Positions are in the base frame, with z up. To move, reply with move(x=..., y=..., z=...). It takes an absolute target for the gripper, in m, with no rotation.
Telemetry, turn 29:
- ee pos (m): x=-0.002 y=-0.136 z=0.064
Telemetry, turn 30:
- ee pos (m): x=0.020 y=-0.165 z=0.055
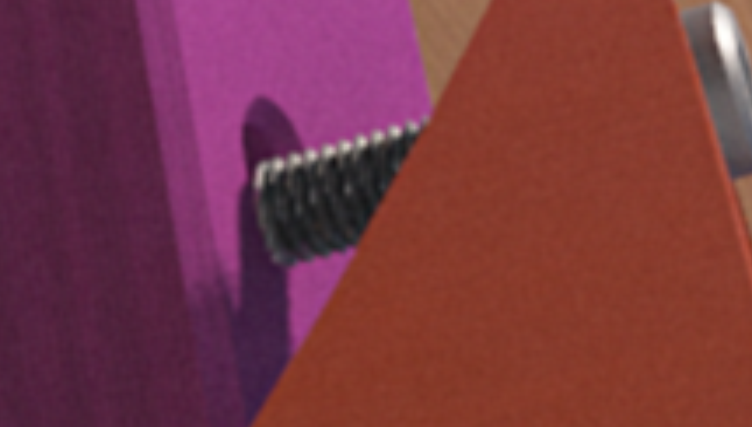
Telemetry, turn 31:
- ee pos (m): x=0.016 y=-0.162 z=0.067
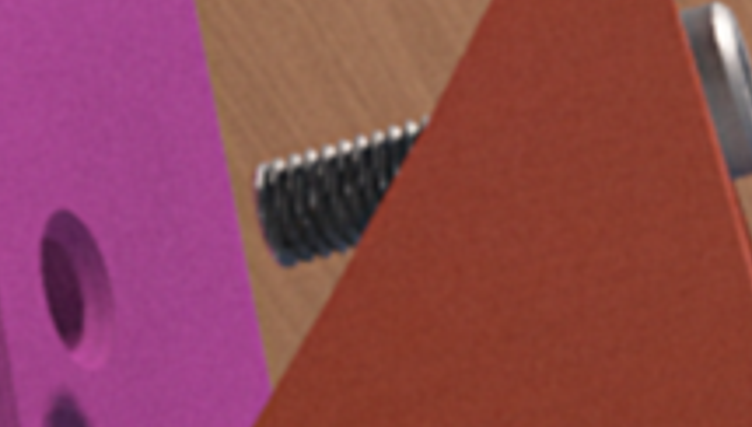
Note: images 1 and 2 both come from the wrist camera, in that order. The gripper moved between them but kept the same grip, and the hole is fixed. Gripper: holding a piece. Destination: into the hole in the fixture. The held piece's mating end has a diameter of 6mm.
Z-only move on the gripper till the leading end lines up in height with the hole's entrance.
move(x=0.016, y=-0.162, z=0.055)
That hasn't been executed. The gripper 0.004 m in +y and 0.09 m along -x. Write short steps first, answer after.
Now at x=0.016 y=-0.162 z=0.067
Move by x=-0.090 y=0.004 z=0.000
x: 0.016 - 0.090 = -0.074
y: -0.162 + 0.004 = -0.158
z: 0.067 + 0.000 = 0.067
Answer: move(x=-0.074, y=-0.158, z=0.067)
